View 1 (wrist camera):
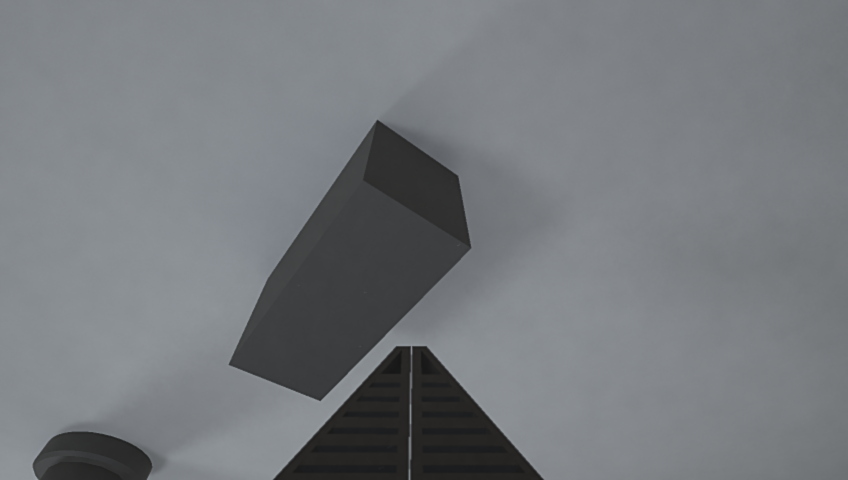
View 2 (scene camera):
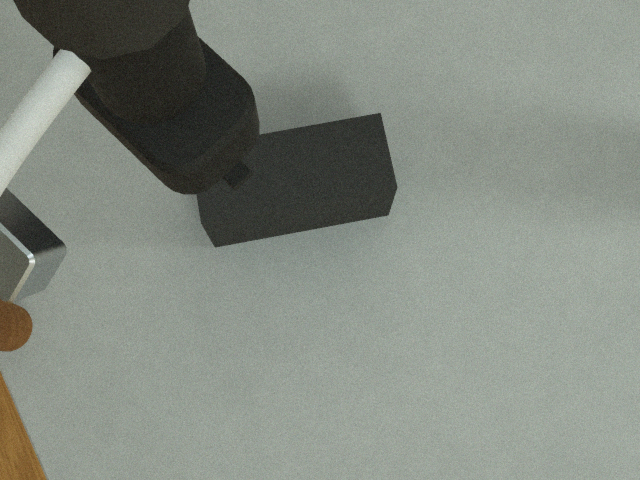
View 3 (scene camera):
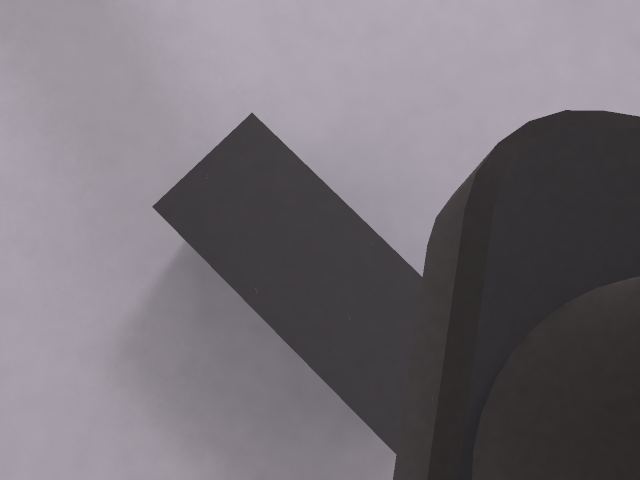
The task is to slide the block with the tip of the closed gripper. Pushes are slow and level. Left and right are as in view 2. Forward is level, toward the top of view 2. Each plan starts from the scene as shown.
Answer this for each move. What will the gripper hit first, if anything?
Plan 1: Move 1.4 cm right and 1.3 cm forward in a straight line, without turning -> Nothing
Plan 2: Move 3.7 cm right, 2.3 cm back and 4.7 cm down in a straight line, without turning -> Nothing
